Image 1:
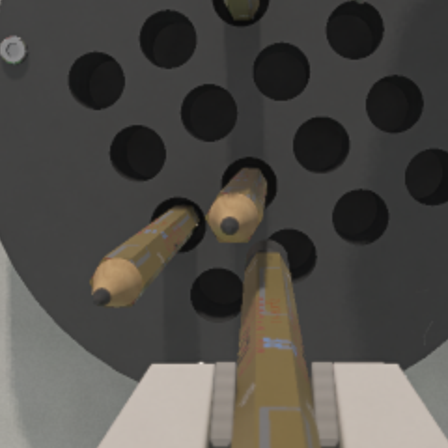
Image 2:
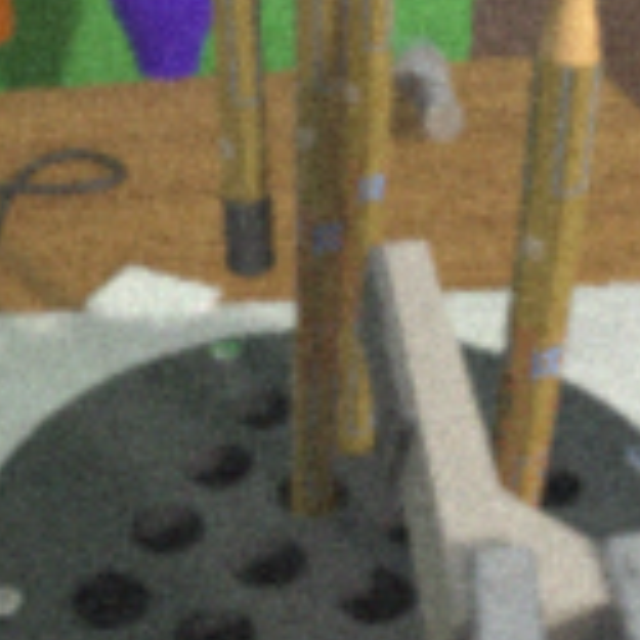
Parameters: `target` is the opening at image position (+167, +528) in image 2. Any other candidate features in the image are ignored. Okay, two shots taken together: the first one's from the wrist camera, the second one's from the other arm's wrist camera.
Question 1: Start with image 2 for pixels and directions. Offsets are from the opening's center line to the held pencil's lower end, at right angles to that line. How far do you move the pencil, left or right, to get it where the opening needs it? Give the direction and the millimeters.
16.9 mm left
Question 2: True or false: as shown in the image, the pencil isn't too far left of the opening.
True
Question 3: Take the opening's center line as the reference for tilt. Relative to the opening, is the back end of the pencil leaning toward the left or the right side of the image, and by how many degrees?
Toward the left side, 2 degrees
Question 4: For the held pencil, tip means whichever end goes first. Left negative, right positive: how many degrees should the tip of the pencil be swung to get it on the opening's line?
-2°
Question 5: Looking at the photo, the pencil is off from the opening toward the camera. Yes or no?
No
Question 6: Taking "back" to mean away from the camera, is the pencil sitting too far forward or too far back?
too far back
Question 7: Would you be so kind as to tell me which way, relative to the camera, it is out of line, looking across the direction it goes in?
Away from the camera
